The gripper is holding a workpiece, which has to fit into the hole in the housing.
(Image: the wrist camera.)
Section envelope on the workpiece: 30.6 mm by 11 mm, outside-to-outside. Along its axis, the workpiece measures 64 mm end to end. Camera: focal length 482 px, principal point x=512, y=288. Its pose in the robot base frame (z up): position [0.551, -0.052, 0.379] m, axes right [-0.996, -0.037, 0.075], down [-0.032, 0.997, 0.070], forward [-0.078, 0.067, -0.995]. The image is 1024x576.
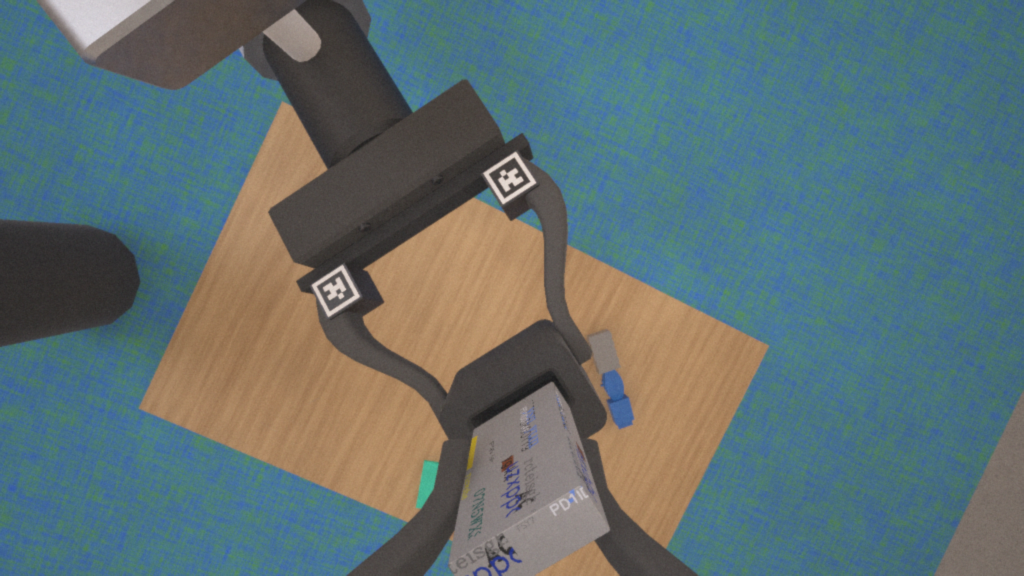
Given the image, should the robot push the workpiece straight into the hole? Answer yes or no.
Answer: Yes. It's lined up and straight, so slide it straight in.
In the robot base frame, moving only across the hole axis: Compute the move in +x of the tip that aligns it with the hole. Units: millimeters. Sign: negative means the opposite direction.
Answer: 0
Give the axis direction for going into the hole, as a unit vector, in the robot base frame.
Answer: [-0.07, -0.05, -1.00]
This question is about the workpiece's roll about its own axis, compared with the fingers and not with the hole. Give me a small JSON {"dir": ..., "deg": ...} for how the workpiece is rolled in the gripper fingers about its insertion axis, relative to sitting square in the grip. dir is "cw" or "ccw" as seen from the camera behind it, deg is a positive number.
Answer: {"dir": "ccw", "deg": 32}
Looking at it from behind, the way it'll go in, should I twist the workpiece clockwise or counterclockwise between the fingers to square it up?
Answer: clockwise
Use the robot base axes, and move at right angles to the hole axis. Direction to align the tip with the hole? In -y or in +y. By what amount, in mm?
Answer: 0 mm
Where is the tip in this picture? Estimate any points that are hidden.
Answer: x=521, y=419
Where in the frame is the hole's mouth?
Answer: x=520, y=412
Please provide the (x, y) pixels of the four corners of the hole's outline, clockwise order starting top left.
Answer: x=468, y=421, x=551, y=370, x=572, y=402, x=490, y=453
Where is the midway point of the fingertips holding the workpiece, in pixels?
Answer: x=520, y=445
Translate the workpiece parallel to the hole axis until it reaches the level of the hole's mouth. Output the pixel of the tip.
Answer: x=521, y=412
